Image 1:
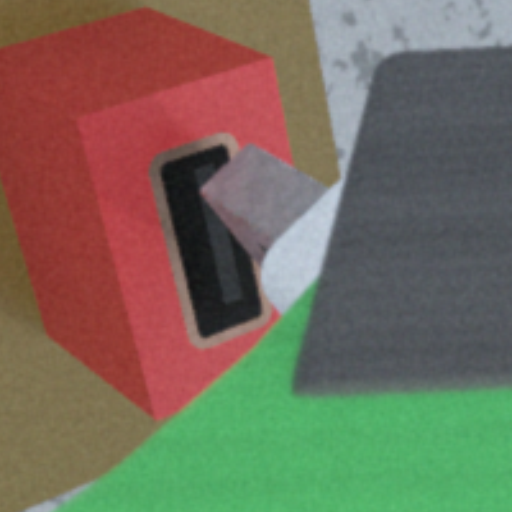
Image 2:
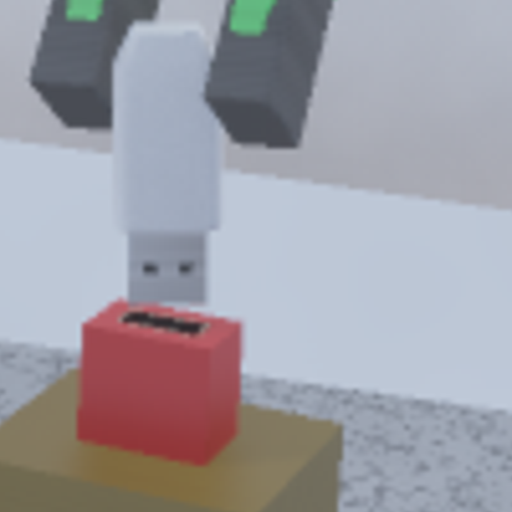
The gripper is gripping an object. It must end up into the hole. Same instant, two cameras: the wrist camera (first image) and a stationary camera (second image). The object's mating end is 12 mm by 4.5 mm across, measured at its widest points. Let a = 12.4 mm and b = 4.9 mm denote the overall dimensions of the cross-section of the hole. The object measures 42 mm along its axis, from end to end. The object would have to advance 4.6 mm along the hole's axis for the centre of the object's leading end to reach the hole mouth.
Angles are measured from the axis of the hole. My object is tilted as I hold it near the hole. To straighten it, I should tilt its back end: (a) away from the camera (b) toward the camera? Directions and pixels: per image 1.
b
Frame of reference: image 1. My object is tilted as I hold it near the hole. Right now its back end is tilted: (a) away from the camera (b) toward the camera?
a
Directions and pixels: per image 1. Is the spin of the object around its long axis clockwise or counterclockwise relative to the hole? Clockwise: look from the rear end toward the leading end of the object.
counterclockwise
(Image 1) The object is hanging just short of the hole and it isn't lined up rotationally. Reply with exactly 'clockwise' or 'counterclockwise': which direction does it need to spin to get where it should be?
clockwise
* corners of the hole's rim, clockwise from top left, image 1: (157, 164), (226, 141), (264, 315), (199, 340)
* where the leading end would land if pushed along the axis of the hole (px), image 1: (240, 211)
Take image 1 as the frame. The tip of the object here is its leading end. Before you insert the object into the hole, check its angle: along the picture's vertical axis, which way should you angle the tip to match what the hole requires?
Down
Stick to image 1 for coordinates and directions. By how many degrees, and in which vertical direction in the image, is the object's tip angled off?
3° up
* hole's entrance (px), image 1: (212, 243)
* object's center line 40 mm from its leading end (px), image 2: (166, 41)
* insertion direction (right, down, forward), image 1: [-0.61, -0.38, 0.70]
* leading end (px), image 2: (167, 300)
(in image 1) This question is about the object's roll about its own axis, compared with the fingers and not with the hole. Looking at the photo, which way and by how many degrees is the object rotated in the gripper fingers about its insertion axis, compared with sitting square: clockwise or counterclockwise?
counterclockwise, 26°
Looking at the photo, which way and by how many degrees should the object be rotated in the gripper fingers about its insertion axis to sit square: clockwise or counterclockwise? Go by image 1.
clockwise, 26°
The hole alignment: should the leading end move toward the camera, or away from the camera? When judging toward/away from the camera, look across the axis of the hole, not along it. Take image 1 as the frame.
toward
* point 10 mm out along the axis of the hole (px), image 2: (167, 260)
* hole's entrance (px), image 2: (163, 323)
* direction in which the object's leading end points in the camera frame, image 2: [0.00, 0.99, 0.13]
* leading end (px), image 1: (274, 230)
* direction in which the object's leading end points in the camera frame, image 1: [-0.61, -0.43, 0.66]
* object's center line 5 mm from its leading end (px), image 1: (314, 256)
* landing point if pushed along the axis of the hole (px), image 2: (166, 329)
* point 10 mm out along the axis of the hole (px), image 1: (288, 287)
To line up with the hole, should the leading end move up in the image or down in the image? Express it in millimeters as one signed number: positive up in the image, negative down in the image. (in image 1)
-2.7
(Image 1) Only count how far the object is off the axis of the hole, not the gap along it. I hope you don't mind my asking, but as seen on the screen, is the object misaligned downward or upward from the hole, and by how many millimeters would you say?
Upward, 2.7 mm
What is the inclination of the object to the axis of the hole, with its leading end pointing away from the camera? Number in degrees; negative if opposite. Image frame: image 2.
-1
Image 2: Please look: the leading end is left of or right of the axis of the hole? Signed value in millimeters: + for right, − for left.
+0.4
